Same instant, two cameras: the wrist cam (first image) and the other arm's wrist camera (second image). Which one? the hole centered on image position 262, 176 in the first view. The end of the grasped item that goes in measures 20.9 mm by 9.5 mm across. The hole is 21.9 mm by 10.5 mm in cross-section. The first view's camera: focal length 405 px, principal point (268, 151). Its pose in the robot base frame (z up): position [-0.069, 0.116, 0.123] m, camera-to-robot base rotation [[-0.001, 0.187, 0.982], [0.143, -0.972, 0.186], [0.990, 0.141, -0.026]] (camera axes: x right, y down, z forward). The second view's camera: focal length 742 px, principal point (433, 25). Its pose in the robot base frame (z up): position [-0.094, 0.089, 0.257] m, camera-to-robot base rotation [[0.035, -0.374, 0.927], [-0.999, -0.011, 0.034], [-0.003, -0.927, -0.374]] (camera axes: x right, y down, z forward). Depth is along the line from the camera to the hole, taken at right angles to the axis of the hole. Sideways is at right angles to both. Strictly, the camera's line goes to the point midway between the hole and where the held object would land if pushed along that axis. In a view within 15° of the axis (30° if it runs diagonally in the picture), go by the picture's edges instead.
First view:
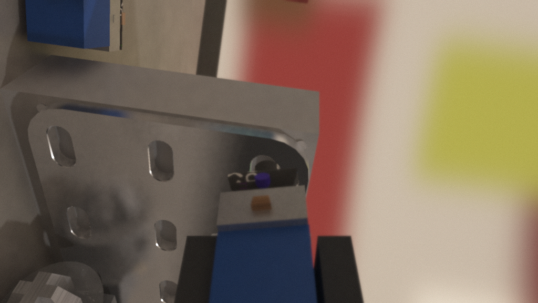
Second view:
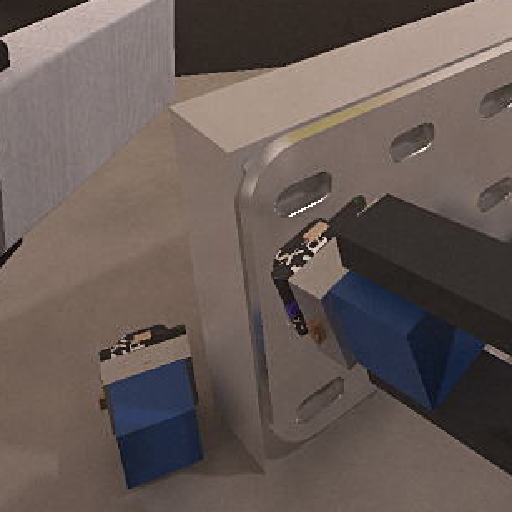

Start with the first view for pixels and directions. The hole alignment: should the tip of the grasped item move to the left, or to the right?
Left
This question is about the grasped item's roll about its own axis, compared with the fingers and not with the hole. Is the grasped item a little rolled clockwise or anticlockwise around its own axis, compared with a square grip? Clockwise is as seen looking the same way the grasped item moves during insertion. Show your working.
Across its leading end, its midline runs from (256, 182) to (281, 179)
Square in the fingers, that would run from (256, 180) to (281, 180)
So it's rolled about 7° anticlockwise
Final answer: Anticlockwise
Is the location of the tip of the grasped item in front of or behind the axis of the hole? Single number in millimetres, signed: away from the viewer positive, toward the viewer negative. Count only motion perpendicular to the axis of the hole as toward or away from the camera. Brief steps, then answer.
The first view: leading end at (268, 180), hole at (262, 176)
The second view: leading end at (300, 247), hole at (305, 194)
Let g be the gap along the axis, d the offset away from the first view's camera, and s the offset to the right in the first view
s ≈ 3.0 mm
In the first view it looks 1.1 mm out along the axis: 0.62 g + 0.78 d - 0.01 s = 1.1
In the second view it looks 12.3 mm across the axis (down is positive): -0.76 d - 0.64 s = 12.3
Solving: g = 25.4 mm, d = -18.7 mm
Final answer: -18.7
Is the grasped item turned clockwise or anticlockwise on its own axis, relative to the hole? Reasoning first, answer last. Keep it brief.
Across its leading end, its midline runs from (256, 182) to (281, 179)
Matched to the hole, that would run from (256, 180) to (281, 181)
So it's rolled about 13° anticlockwise
Final answer: Anticlockwise
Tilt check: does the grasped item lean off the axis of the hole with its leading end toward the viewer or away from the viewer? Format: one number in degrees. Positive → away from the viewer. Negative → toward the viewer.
-5
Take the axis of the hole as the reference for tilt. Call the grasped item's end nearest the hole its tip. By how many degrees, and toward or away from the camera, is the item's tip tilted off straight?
5 degrees, toward the camera.
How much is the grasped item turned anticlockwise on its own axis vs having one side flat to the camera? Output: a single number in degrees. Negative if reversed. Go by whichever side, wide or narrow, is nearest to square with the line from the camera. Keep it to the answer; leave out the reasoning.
7
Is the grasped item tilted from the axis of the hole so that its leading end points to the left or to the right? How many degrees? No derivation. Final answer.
Left, 7 degrees
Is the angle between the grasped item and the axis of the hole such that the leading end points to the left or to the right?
Left
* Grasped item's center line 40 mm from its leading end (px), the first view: (268, 278)
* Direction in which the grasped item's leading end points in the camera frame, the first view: [0.00, -0.64, 0.77]
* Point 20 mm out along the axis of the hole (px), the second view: (342, 222)
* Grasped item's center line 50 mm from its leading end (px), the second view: (431, 317)
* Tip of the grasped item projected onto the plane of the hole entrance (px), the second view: (254, 208)
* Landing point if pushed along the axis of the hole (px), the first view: (275, 142)
